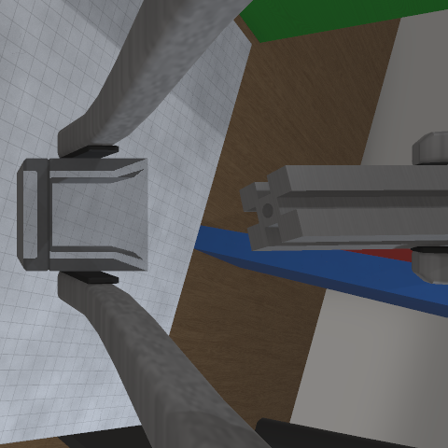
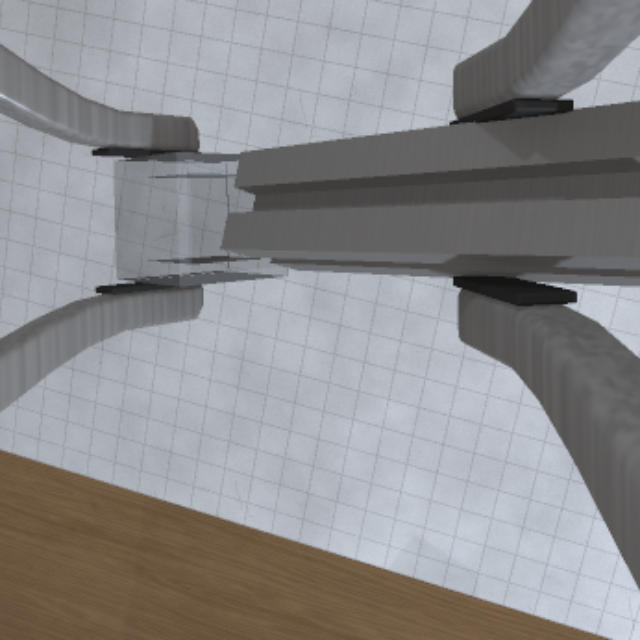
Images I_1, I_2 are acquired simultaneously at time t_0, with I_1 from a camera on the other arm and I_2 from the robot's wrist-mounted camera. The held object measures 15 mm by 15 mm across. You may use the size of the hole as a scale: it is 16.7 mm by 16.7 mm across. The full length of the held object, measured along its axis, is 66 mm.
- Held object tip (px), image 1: x=267, y=210
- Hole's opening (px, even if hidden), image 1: x=128, y=214
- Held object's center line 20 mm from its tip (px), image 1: x=354, y=209
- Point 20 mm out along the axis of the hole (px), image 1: x=209, y=214
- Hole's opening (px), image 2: x=235, y=217
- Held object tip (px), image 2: x=269, y=213
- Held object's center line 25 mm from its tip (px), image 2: x=385, y=209
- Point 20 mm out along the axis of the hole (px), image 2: x=299, y=216
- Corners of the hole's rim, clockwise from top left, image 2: x=195, y=173, x=270, y=174, x=272, y=258, x=197, y=264
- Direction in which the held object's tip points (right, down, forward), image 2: [-0.71, 0.02, 0.70]
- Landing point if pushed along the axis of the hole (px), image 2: x=183, y=214
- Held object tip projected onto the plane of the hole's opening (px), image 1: x=145, y=210

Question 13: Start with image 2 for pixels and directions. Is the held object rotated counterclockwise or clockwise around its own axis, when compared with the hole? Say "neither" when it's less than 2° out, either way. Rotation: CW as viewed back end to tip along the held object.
Clockwise

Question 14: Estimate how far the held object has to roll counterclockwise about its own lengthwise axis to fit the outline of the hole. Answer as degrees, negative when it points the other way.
16

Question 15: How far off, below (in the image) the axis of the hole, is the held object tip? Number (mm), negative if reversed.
-0.7

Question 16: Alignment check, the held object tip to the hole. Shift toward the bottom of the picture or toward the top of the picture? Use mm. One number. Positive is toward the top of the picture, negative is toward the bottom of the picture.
-0.7

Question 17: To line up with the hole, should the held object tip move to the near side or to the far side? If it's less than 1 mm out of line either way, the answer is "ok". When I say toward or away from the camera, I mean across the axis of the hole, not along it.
Far side

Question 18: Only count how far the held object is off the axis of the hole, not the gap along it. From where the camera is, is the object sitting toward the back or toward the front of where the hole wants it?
front

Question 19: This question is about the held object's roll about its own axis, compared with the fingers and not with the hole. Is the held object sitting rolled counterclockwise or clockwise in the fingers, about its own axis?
Clockwise

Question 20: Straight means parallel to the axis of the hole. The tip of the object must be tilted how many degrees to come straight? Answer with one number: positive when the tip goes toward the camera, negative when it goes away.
-2°

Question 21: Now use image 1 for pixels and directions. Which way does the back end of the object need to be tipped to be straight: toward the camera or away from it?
The back end needs to be tipped toward the camera.

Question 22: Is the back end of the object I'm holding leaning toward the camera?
No.
